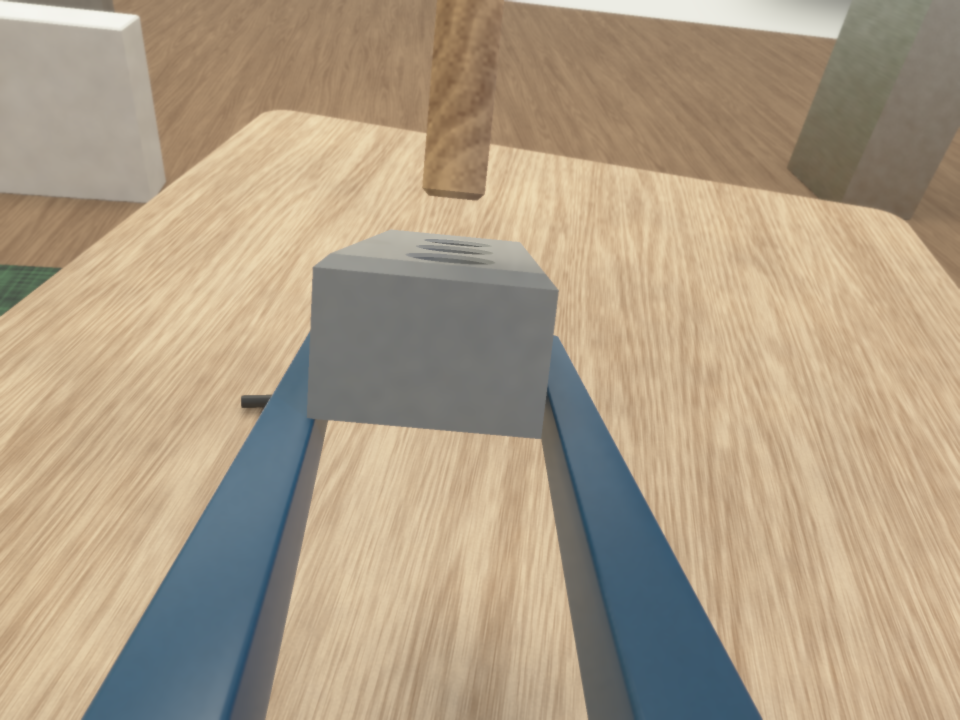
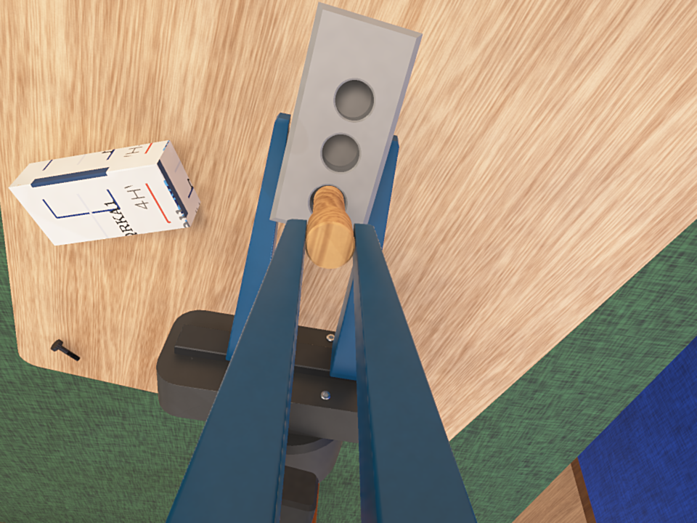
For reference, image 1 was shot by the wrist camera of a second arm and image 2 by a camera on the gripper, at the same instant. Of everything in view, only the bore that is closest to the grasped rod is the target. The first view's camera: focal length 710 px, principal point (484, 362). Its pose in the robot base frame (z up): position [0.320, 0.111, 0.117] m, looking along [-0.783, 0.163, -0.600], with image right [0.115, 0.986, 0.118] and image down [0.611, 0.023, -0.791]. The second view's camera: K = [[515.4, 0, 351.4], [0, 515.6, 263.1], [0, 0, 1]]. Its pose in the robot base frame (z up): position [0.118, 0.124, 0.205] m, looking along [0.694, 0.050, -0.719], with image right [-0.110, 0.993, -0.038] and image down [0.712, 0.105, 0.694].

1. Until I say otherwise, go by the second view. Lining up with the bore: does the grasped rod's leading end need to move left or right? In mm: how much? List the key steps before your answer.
Tip at (328, 199), bore at (327, 203)
Gap along the axis ≈ 8.8 mm
Pushed straight in, it lands at (328, 193)
Its miss has a component of 1.1 px right
Scale that way ≈ 2.94 px/mm
Offset = 1.1 / 2.94 = 0.4 mm
Answer: Left, 0.4 mm
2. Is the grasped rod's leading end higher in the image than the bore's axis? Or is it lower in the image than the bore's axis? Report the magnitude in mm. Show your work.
Tip at (328, 199), bore at (327, 203)
Gap along the axis ≈ 8.8 mm
Pushed straight in, it lands at (328, 193)
Its miss has a component of 9.9 px toward the top of the picture
Scale that way ≈ 2.88 px/mm
Offset = 9.9 / 2.88 = 3.4 mm
Answer: Higher, 3.4 mm
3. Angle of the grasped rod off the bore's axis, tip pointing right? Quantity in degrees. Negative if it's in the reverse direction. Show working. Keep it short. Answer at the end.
Tip at (328, 199)
30 mm back along its center line: (329, 226)
If it were straight, that would be at (328, 226)
The difference has a component of 0.7 px right
At about 3.72 px/mm, that's 0.7 / 3.72 = 0.2 mm
Its rear end leans asin(0.2 / 30) = 0° that way
Answer: 0
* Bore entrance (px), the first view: (450, 258)
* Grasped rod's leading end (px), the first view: (452, 198)
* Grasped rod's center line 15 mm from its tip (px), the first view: (462, 94)
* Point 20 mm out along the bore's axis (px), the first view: (462, 119)
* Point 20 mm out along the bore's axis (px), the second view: (327, 219)
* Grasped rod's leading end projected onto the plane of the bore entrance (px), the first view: (448, 256)
